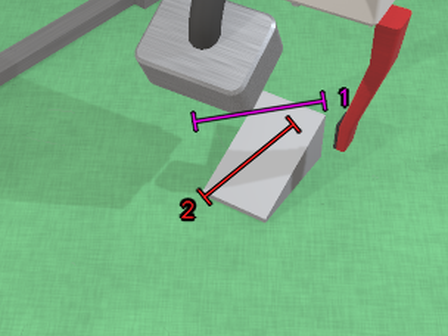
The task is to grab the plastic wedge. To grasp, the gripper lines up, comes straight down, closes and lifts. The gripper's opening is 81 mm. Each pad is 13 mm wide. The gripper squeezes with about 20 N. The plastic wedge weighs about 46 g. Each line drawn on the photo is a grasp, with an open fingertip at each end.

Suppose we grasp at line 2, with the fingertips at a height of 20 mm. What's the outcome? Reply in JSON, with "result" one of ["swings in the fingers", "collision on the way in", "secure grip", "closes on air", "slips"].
{"result": "collision on the way in"}
